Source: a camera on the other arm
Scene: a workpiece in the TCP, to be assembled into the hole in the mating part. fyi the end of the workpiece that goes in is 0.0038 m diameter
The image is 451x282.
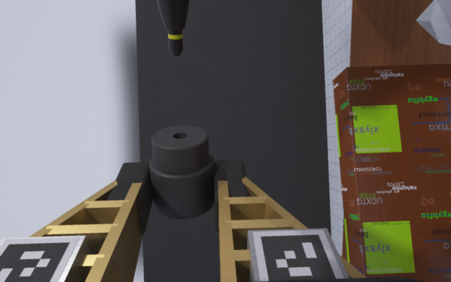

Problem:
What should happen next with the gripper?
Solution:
Swing the workpiece's rear end 6 deg away from the camera, pivoting on its tip. Shift the workpiece 1 mm left and 1 mm towards the camera. Then slide it straight in.
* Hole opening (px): (180, 135)
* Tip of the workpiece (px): (176, 54)
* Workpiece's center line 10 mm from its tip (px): (174, 16)
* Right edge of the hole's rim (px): (187, 135)
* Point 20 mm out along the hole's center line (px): (175, 69)
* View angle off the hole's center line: 66 deg
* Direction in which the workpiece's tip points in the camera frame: [-0.03, 0.85, 0.53]
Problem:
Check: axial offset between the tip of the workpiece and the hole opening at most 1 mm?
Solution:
No
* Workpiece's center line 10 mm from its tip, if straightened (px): (173, 15)
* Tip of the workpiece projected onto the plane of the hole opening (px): (182, 133)
